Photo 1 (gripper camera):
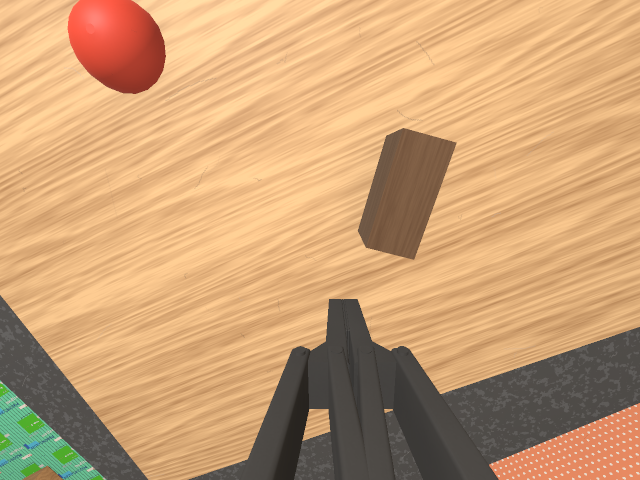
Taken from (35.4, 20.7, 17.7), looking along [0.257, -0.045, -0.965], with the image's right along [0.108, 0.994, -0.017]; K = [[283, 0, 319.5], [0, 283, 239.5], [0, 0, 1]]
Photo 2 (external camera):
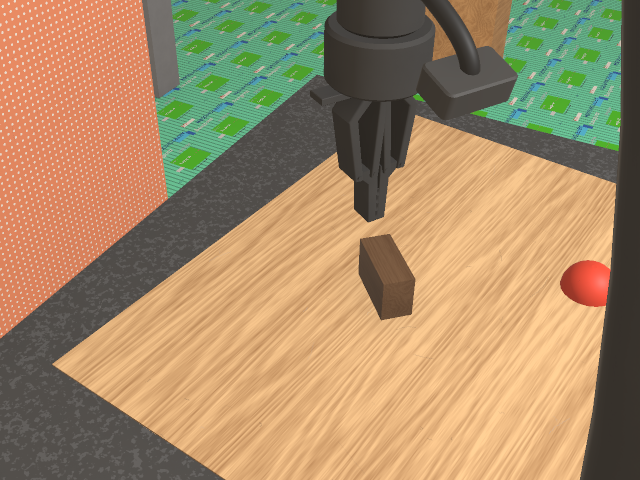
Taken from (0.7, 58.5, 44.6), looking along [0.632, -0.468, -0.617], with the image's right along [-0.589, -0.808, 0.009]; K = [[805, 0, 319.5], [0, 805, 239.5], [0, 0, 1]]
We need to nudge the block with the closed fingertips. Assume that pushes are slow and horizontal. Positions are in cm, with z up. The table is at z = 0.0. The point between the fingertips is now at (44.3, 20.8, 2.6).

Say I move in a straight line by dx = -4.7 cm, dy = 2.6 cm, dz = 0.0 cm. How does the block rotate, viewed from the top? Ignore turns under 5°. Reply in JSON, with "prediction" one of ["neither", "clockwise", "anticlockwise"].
{"prediction": "neither"}

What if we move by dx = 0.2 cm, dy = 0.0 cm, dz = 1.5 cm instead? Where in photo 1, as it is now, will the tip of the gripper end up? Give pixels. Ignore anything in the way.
(345, 334)

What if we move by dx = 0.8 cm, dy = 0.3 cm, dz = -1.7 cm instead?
(346, 313)

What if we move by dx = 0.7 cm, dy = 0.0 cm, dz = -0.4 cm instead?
(343, 322)

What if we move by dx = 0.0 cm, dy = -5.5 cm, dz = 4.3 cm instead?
(229, 376)

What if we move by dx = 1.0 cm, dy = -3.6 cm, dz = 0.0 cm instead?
(285, 336)

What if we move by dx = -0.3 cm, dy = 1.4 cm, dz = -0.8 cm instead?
(364, 303)

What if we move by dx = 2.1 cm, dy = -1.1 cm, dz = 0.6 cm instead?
(329, 354)
